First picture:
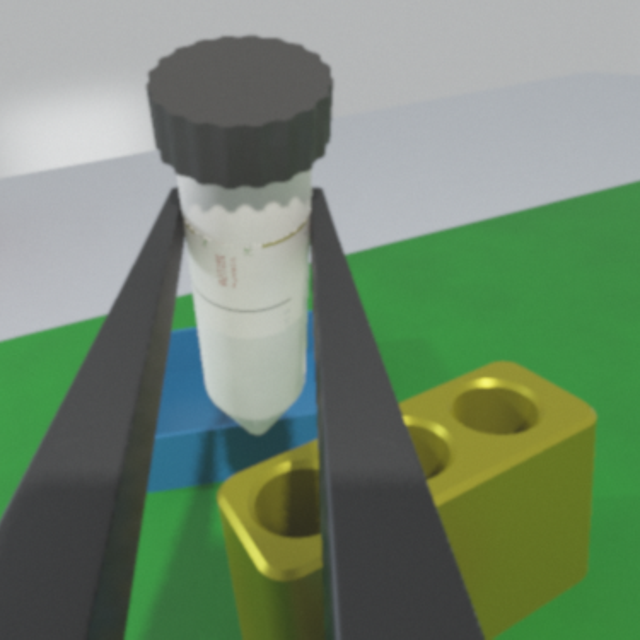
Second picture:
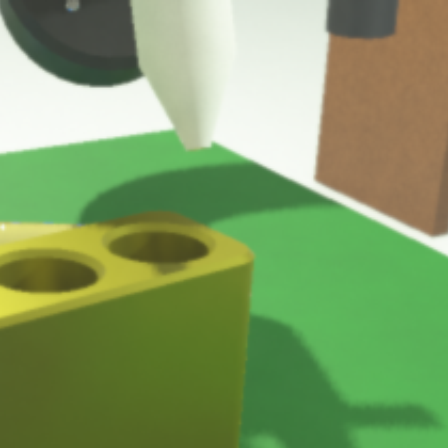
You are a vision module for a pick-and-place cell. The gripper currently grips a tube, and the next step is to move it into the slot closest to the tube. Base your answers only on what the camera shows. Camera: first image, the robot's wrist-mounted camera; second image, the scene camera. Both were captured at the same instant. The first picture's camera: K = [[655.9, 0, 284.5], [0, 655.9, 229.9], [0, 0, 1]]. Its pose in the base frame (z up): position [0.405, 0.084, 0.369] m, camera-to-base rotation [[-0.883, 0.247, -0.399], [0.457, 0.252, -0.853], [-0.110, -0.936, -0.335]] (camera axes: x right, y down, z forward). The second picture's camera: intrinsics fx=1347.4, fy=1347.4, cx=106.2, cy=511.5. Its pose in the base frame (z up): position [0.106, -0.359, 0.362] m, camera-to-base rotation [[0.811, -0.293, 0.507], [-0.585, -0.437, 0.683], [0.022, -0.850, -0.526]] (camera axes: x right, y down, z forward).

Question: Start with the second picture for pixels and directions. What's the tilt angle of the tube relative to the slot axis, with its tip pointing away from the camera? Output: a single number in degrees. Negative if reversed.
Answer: -21
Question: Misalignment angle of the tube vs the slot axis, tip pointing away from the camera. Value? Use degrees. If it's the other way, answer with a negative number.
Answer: -21
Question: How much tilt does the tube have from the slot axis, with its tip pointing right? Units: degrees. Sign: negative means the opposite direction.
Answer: 10
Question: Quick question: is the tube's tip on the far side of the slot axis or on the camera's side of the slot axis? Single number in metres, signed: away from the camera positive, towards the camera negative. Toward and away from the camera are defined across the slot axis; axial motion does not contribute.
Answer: 0.0017
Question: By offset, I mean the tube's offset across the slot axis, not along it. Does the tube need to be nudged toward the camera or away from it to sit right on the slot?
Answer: Toward it
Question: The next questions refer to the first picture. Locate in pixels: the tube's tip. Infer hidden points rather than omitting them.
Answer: x=257, y=424
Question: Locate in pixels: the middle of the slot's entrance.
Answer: x=300, y=495
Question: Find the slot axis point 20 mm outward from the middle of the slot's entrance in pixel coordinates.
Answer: x=294, y=442
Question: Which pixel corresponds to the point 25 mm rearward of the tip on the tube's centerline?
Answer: x=255, y=373
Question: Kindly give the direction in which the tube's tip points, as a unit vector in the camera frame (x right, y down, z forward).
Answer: [0.00, 0.75, 0.67]
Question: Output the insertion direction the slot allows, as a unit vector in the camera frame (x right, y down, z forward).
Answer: [0.11, 0.94, 0.34]
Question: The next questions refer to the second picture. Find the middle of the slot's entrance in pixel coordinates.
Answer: x=158, y=242
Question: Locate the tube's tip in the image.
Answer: x=198, y=148
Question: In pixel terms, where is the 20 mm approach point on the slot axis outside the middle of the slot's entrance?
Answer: x=161, y=174
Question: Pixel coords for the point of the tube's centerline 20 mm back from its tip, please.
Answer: x=189, y=75
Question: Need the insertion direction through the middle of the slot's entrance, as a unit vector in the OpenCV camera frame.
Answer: [-0.02, 0.85, 0.53]
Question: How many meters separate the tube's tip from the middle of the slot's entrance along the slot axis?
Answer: 0.0274 m
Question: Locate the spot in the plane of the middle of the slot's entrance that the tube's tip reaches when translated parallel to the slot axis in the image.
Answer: x=193, y=241
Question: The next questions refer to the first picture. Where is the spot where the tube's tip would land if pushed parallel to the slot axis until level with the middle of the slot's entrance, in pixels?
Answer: x=268, y=497
